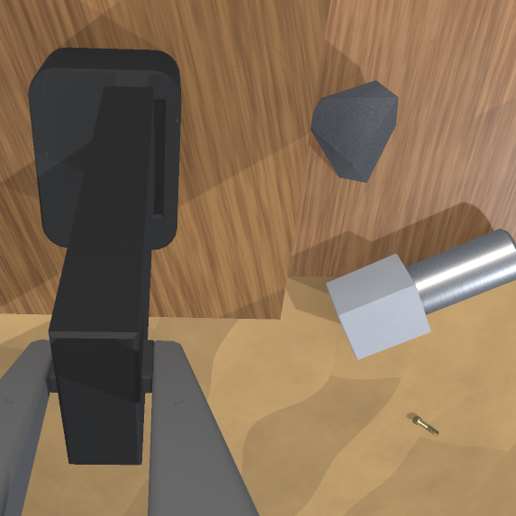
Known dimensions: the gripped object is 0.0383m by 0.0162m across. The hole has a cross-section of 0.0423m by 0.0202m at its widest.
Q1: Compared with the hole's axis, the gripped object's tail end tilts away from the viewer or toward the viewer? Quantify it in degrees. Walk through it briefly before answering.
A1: Tip at (131, 142)
50 mm back along its center line: (122, 215)
If it were straight, that would be at (122, 201)
The difference has a component of 14.5 px away from the viewer
At about 3.26 px/mm, that's 14.5 / 3.26 = 4.4 mm
Its tail end leans asin(4.4 / 50) = 5° that way, so its tip points toward the viewer
Answer: away, 5°

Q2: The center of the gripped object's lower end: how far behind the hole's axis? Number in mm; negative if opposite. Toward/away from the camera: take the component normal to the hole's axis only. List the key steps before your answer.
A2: Tip at (131, 142), hole at (134, 161)
Gap along the axis ≈ 9.3 mm
Pushed straight in, it lands at (132, 133)
Its miss has a component of 26.9 px toward the viewer
Scale that way ≈ 2.73 px/mm
Offset = 26.9 / 2.73 = 9.9 mm
Answer: -9.9
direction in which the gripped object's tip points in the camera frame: [0.00, -0.68, 0.74]
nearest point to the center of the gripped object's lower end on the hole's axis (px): (133, 170)
